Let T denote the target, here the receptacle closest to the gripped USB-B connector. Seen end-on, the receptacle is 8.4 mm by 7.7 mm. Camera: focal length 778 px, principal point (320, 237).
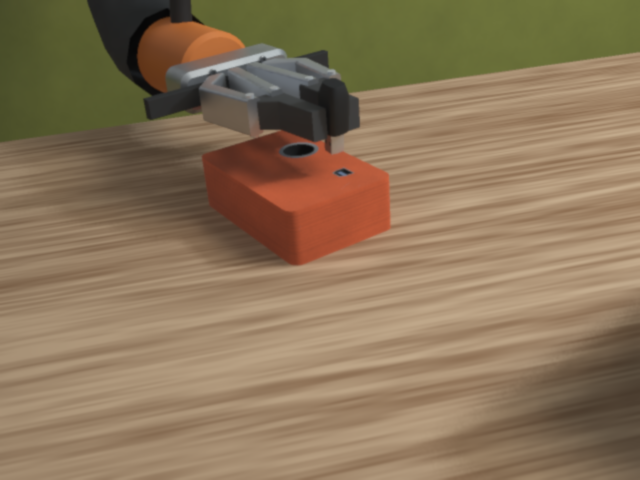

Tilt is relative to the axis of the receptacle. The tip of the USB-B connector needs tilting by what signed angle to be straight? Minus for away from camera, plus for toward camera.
+8°
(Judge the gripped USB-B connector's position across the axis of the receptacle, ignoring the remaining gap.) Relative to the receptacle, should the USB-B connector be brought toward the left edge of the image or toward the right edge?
It should be brought toward the right edge.
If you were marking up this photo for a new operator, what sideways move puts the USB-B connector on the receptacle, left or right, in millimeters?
Right, 3.8 mm
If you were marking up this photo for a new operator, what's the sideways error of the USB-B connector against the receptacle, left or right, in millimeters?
Left, 3.8 mm
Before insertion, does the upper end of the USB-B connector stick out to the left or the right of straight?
right
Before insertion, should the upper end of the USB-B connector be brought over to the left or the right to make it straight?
left
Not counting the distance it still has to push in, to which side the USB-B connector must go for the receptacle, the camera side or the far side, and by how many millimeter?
To the far side, 3.0 mm.
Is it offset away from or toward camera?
Toward
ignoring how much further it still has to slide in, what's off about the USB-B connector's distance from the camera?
it's too close
